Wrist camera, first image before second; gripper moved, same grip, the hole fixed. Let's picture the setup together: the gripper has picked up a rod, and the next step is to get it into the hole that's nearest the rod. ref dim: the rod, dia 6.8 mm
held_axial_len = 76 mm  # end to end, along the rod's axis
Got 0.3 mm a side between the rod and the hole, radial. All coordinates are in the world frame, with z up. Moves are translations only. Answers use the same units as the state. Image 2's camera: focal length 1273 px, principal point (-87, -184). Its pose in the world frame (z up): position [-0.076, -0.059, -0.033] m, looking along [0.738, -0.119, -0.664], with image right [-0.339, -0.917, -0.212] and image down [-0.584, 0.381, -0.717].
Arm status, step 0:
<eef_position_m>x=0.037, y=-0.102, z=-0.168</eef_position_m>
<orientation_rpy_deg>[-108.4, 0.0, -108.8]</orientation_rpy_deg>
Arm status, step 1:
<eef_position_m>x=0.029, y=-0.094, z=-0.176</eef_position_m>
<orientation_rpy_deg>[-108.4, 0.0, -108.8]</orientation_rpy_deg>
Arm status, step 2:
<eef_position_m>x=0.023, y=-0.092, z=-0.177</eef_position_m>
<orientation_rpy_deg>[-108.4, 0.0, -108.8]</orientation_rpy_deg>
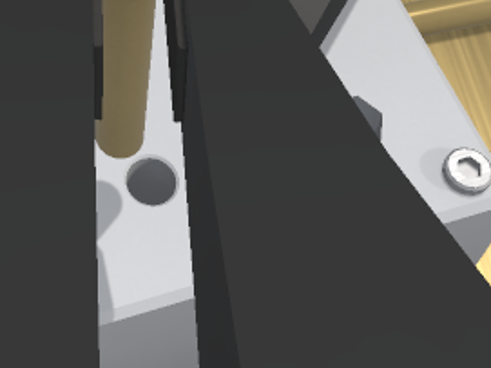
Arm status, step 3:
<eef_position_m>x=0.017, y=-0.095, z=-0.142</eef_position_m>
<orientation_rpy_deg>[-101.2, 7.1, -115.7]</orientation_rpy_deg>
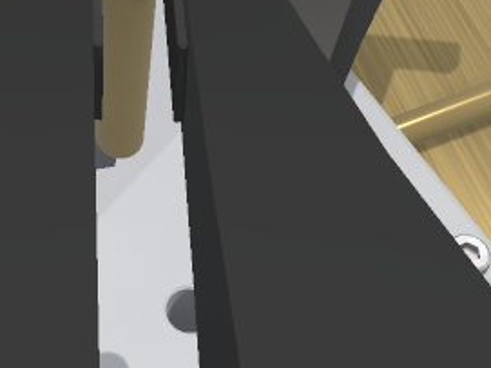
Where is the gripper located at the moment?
x=0.017, y=-0.095, z=-0.142
